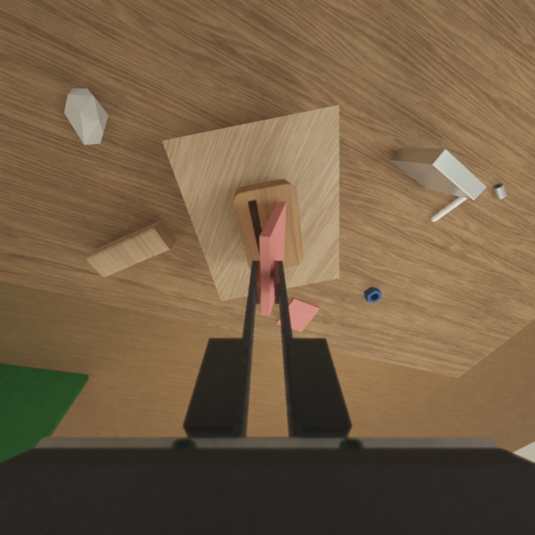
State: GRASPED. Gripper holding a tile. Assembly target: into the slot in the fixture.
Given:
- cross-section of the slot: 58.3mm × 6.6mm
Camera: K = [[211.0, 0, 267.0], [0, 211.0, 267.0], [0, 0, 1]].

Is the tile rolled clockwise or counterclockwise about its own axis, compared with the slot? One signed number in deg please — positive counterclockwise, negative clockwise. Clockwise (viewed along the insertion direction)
-10
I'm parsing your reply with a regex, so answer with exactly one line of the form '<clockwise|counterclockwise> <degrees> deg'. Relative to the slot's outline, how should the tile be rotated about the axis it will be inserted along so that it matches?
counterclockwise 10 deg
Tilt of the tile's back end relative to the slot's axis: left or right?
Left
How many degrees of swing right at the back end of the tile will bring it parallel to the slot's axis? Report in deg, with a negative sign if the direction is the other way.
+17
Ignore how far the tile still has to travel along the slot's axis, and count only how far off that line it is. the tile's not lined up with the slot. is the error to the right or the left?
to the right
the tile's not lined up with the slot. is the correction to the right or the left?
to the left
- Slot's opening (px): (258,234)
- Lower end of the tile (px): (281,235)
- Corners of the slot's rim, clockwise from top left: (247,201), (255,199), (268,263), (261,264)
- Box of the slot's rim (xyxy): [247, 199, 268, 264]
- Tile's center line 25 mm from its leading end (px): (276,249)
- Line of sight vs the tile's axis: 25 degrees
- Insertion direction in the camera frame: [-0.09, -0.50, 0.86]
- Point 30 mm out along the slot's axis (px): (261,249)
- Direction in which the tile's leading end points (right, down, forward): [0.20, -0.54, 0.82]
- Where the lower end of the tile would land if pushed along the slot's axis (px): (280,233)
